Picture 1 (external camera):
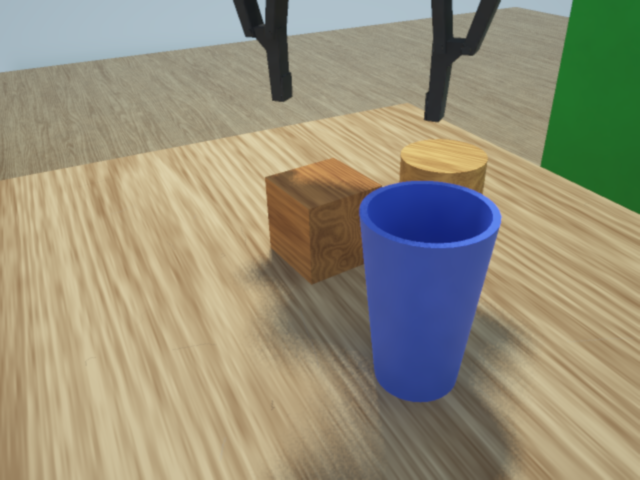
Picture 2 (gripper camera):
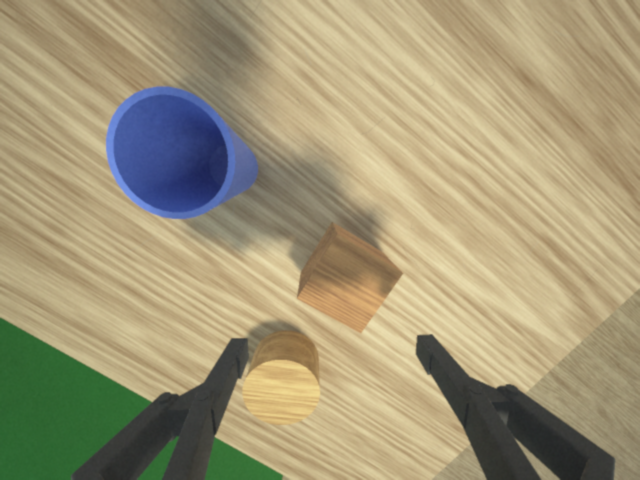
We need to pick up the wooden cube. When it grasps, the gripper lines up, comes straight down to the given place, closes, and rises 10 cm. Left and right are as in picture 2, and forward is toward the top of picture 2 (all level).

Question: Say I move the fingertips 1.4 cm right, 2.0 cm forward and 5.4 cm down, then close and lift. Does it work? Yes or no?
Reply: Yes

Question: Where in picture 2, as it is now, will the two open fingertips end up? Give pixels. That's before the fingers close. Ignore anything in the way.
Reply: (282, 279) and (408, 277)

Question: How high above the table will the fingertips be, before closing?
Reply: 5.1 cm

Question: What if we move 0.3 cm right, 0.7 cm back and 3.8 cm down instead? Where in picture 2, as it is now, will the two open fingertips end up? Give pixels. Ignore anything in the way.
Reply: (266, 323) and (399, 321)

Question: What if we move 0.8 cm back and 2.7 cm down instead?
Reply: (259, 332) and (399, 330)

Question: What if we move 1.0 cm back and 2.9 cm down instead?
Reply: (259, 334) and (398, 331)

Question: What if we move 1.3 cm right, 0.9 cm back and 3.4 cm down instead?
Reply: (279, 328) and (414, 325)

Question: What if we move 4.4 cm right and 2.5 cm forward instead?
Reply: (325, 306) and (497, 303)

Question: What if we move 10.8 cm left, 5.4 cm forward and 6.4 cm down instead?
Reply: (120, 233) and (248, 232)

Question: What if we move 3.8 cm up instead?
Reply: (226, 404) and (450, 398)

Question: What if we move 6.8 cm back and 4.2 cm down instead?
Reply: (266, 390) and (388, 388)
